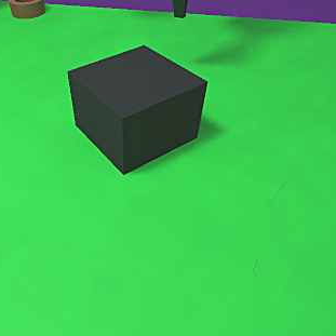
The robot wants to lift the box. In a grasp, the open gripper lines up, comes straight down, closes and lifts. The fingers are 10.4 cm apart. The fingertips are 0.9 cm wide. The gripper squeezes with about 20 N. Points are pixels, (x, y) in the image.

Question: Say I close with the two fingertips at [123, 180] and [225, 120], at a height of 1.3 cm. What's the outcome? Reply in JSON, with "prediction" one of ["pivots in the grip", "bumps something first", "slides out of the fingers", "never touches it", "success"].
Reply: {"prediction": "never touches it"}
